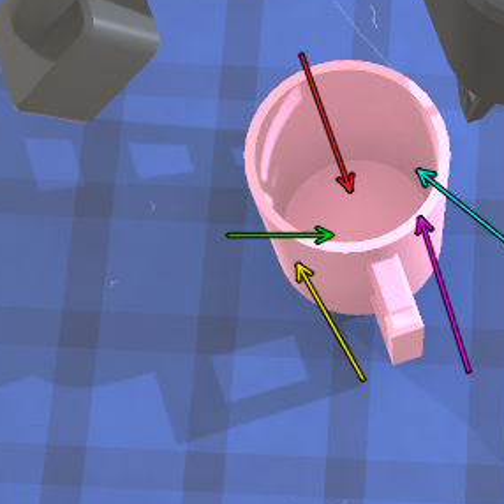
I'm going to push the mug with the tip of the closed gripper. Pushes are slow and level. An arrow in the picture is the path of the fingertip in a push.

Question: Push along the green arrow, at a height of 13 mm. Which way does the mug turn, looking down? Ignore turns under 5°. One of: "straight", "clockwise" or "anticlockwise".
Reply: straight
